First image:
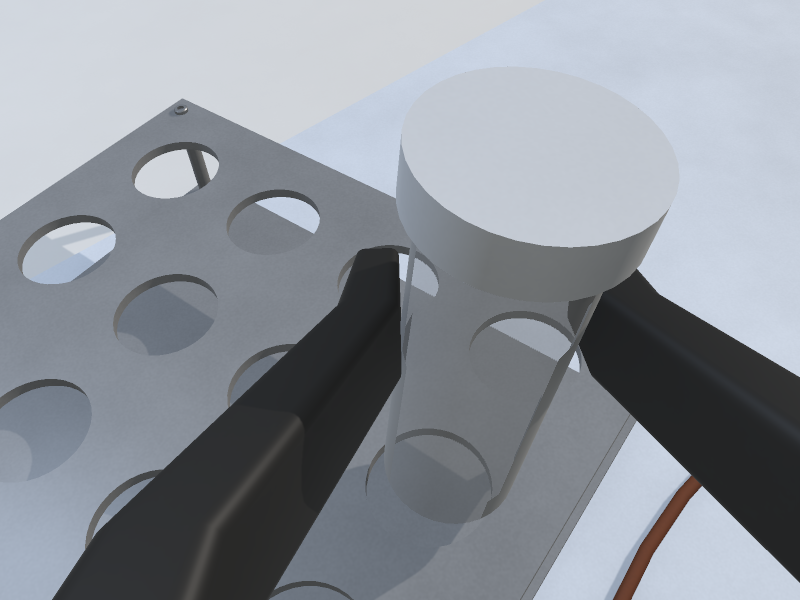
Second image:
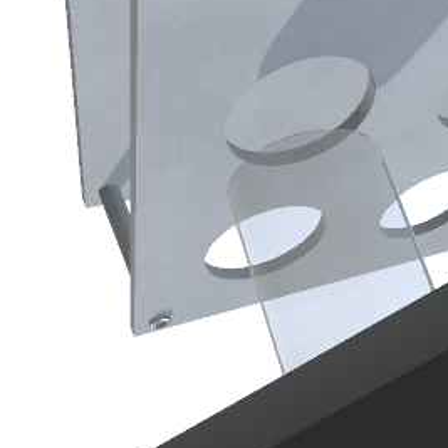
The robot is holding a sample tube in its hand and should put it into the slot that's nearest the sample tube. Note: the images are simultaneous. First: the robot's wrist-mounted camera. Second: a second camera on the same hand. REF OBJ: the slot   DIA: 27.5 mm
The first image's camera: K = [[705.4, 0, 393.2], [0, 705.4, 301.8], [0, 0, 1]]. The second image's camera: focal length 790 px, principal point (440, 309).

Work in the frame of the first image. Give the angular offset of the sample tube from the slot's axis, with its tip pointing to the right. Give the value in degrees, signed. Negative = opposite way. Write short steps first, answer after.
Tip at (448, 462)
50 mm back along its center line: (491, 312)
If it were straight, that would be at (457, 310)
The difference has a component of 34.7 px to the right
At about 6.65 px/mm, that's 34.7 / 6.65 = 5.2 mm
Its back end leans asin(5.2 / 50) = 6° that way, so its tip points to the left
Final answer: -6
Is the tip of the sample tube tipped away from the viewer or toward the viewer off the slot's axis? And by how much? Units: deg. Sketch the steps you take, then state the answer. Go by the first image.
Tip at (448, 462)
50 mm back along its center line: (491, 312)
If it were straight, that would be at (457, 310)
The difference has a component of 0.5 px toward the viewer
At about 5.16 px/mm, that's 0.5 / 5.16 = 0.1 mm
Its back end leans asin(0.1 / 50) = 0° that way
Final answer: 0 deg
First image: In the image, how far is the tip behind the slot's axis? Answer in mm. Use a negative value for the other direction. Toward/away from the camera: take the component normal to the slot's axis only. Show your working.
The first image: tip at (448, 462), slot at (428, 484)
The second image: tip at (304, 173), slot at (302, 114)
Let g be the gap along the axis, d the offset away from the first image's camera, and s the offset to the right in the first image
s ≈ 4.1 mm
In the first image it looks 4.6 mm out along the axis: 0.42 g + 0.91 d - 0.03 s = 4.6
In the second image it looks 8.6 mm out along the axis: 0.83 g + 0.56 d + 0.05 s = 8.6
Solving: g = 9.6 mm, d = 0.8 mm
Final answer: 0.8
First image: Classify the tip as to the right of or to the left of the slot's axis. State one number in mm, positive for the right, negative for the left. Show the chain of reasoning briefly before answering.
Tip at (448, 462), slot at (428, 484)
Gap along the axis ≈ 9.7 mm
Pushed straight in, it lands at (447, 482)
Its miss has a component of 19.1 px to the right
Scale that way ≈ 4.63 px/mm
Offset = 19.1 / 4.63 = 4.1 mm
Final answer: 4.1
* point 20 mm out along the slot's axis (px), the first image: (428, 439)
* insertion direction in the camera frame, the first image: [0.04, 0.63, 0.77]
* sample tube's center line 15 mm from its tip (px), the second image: (331, 250)
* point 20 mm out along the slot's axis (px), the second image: (349, 209)
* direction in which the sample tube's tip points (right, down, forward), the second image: [-0.34, -0.89, 0.30]
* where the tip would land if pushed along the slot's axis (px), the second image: (283, 128)
